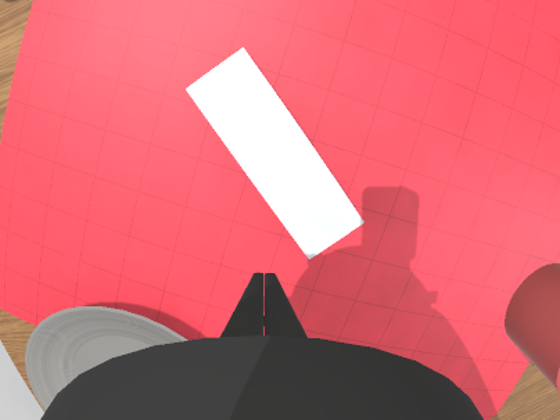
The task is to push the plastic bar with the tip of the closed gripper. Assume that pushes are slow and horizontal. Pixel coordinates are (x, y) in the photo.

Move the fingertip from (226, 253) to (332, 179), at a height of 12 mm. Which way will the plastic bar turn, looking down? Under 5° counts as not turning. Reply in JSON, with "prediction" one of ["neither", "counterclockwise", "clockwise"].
{"prediction": "counterclockwise"}
